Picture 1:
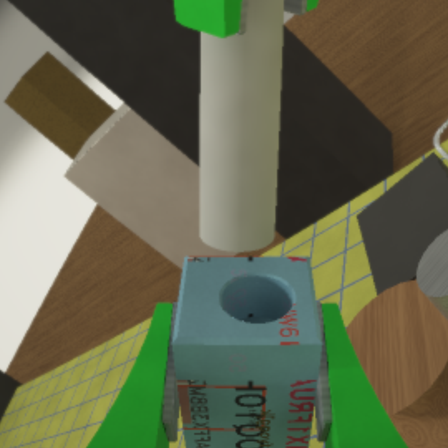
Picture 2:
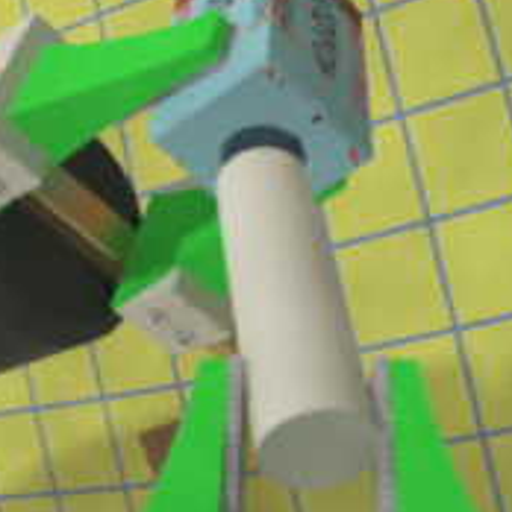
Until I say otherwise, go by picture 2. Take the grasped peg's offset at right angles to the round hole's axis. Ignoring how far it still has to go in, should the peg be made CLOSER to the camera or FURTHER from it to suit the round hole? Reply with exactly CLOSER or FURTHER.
FURTHER
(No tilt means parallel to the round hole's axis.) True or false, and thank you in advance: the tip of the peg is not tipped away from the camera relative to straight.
False
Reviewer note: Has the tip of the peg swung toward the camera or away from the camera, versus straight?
The tip has swung 6° away from the camera.
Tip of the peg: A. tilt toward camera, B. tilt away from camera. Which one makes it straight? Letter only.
A
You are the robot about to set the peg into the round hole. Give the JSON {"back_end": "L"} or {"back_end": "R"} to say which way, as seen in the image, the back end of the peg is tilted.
{"back_end": "R"}
